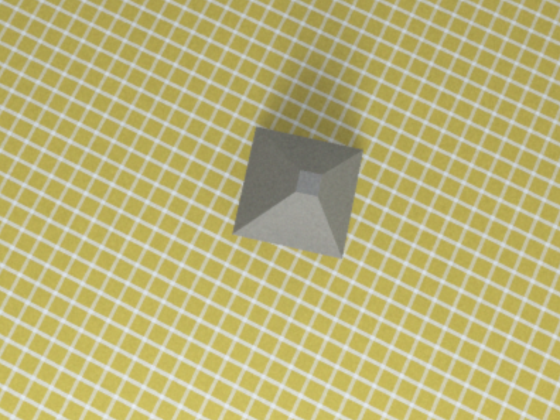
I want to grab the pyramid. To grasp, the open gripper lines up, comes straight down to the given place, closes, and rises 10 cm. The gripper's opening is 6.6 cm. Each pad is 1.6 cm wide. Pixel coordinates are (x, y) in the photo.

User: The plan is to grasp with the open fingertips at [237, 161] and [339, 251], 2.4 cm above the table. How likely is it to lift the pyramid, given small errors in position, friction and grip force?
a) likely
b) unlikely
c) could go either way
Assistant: c
